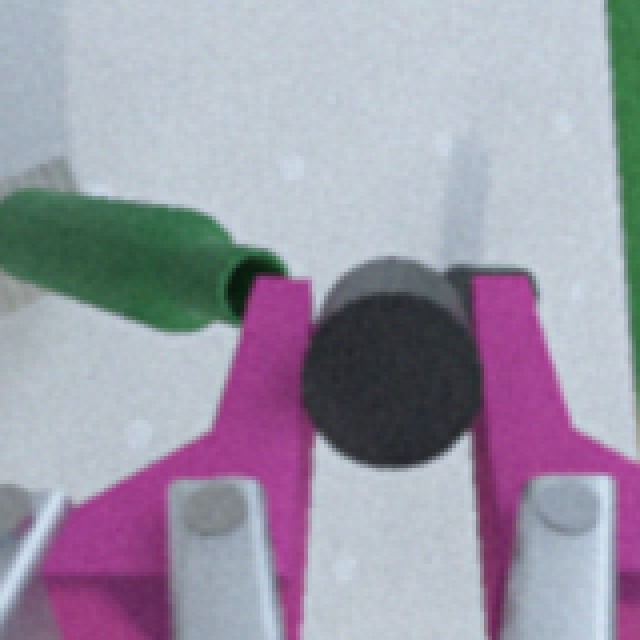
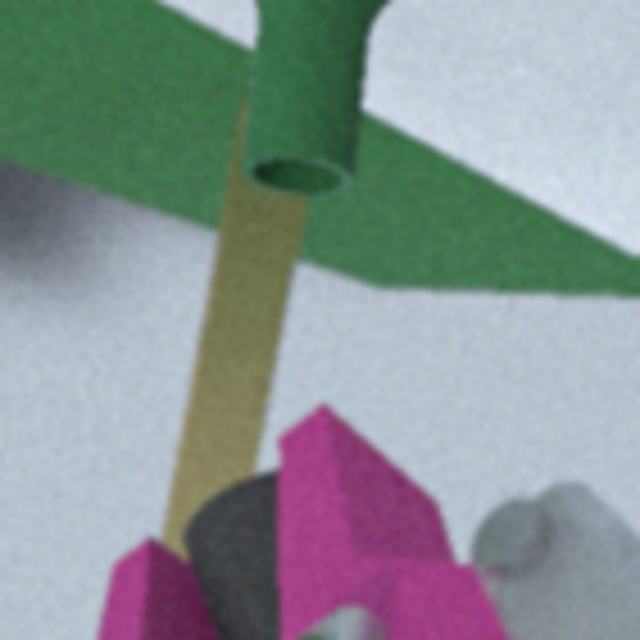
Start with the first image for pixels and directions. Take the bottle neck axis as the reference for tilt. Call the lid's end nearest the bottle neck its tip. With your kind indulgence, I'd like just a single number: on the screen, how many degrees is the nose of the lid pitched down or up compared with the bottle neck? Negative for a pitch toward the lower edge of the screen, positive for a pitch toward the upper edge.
+11°

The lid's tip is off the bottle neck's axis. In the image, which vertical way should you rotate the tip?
Down

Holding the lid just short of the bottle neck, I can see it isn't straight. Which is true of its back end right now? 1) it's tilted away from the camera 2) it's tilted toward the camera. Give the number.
2

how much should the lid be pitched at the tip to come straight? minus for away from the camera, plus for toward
+33°

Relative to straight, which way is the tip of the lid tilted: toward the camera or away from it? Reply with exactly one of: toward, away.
away

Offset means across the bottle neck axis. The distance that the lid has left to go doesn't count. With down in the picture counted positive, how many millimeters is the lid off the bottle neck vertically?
1 mm
